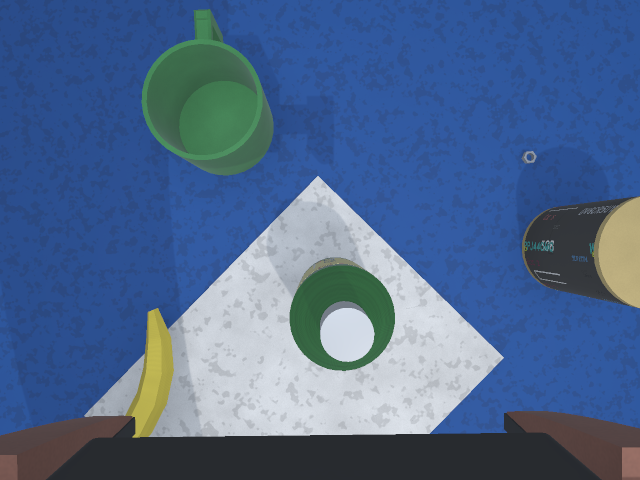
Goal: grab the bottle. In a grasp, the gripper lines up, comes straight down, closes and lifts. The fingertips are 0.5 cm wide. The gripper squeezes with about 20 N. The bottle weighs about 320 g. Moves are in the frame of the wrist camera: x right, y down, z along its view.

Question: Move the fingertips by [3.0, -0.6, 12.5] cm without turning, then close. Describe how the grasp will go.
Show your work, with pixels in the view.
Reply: Open fingertips: [276, 325] and [467, 323]
Their height above the table: 14.1 cm
Way in: clear.
The fingers overlap it by 2.4 cm from their tips.
Width at the pads: 2.9 cm
Once gripped, the pads press on it head-on.
Weight: about 320 g
Center of mass: [338, 306], 0.2 cm horizontally from the middle of where it's gripped
The pads can hold that.
Answer: It's held firmly, and lifts cleanly.
